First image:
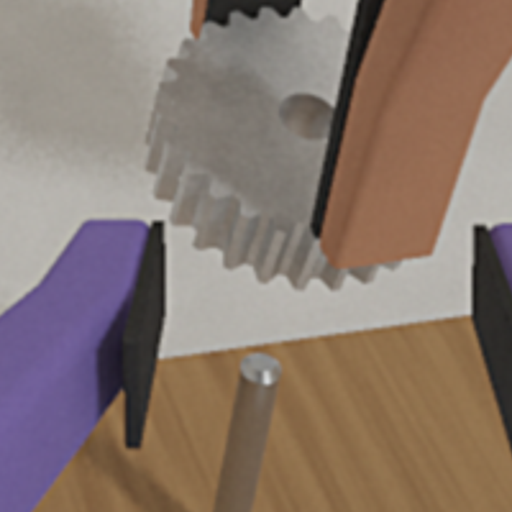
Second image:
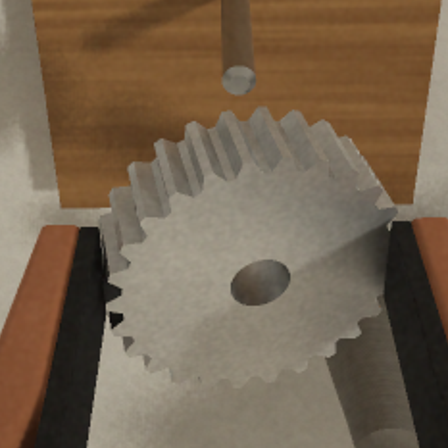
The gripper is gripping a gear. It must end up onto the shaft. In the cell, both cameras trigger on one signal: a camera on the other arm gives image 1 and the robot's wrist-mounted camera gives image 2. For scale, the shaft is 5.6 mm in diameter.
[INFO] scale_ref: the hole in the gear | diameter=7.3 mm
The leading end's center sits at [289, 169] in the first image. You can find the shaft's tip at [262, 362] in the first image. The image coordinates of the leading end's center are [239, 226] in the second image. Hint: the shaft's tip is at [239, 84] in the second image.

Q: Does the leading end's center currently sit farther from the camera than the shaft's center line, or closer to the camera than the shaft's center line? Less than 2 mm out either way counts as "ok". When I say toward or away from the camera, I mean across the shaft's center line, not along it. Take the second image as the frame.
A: ok

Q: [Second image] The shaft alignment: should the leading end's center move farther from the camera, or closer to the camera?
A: closer

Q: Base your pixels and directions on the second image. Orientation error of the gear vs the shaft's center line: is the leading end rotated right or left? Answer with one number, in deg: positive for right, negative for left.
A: -12.8

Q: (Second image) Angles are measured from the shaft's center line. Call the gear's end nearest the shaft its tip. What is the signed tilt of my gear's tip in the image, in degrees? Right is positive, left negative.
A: -12.8°

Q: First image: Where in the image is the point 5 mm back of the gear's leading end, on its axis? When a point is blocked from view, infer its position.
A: [299, 143]

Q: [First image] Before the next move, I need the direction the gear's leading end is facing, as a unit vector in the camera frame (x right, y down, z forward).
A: [-0.14, 0.68, 0.72]

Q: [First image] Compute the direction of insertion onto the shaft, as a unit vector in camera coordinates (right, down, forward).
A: [-0.08, 0.82, 0.56]

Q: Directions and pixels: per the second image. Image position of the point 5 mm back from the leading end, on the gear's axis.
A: [249, 253]

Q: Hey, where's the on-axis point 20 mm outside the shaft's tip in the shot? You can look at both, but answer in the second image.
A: [243, 159]

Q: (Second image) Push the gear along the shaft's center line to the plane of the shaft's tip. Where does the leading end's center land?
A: [234, 90]

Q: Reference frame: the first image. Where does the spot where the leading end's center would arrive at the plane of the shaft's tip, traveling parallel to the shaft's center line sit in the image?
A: [252, 359]

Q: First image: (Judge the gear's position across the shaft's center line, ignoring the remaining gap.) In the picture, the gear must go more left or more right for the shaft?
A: More right
